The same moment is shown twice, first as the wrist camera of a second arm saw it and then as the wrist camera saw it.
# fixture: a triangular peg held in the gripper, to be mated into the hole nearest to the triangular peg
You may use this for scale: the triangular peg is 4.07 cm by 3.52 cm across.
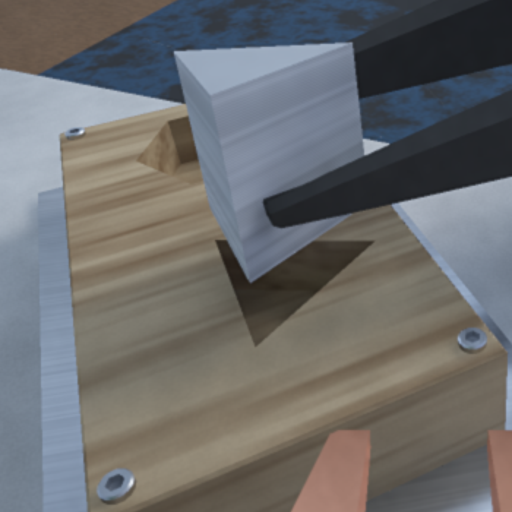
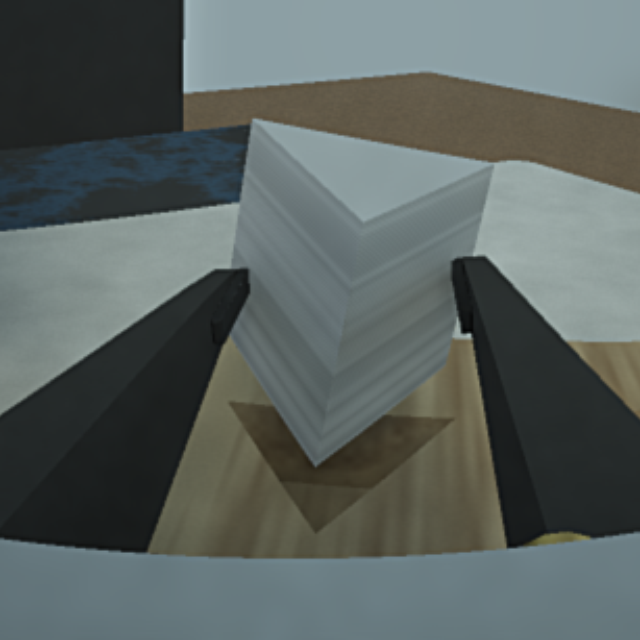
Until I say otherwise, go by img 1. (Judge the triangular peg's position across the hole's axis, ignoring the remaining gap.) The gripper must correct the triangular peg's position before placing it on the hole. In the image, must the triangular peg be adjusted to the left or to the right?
To the left
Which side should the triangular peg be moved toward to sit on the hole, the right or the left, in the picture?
left
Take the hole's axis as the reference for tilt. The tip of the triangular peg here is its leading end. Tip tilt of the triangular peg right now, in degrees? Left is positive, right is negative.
+2.0°
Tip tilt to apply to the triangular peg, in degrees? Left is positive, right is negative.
-2.0°
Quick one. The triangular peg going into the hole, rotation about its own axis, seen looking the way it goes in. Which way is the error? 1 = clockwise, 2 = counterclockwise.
2
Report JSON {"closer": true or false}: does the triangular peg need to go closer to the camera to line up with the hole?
{"closer": false}
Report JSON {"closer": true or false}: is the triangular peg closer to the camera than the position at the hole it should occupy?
{"closer": true}
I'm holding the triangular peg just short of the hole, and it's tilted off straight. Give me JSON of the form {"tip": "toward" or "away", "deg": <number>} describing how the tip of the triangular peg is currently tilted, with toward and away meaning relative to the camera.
{"tip": "toward", "deg": 8.6}
